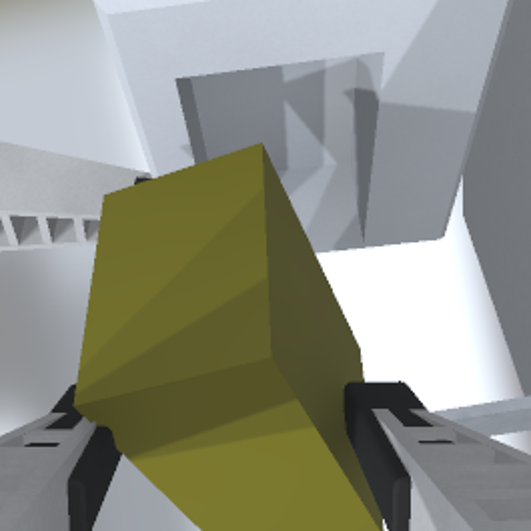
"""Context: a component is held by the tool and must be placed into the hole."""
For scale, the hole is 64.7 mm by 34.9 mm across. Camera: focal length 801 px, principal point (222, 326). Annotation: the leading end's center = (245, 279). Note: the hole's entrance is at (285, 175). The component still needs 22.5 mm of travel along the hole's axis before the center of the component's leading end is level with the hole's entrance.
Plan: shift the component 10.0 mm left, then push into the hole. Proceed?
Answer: Not yet. That move goes the wrong way. Swing the component's back end 2 deg right and 16 deg away from the camera, pivoting on its leading end. Twist it 16 deg clockwise, as seen from its back end. Shift the component 10.0 mm right. Then slide it straight in.

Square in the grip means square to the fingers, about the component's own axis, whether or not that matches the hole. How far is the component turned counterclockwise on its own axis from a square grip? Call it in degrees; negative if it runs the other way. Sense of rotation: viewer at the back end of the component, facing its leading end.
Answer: 22

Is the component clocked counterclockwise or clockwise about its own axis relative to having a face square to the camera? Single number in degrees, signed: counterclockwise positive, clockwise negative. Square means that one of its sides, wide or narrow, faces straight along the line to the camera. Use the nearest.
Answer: 21

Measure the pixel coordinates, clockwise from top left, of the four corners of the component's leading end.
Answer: (103, 195), (262, 142), (360, 347), (234, 378)

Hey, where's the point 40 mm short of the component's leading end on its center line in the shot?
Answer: (249, 463)

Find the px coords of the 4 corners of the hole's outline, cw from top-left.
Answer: (174, 78), (384, 51), (363, 244), (217, 260)

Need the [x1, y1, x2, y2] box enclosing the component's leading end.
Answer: [103, 142, 360, 378]

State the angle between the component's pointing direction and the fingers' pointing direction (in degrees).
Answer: 40 deg

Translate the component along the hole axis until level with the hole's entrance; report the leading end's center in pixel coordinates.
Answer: (236, 181)
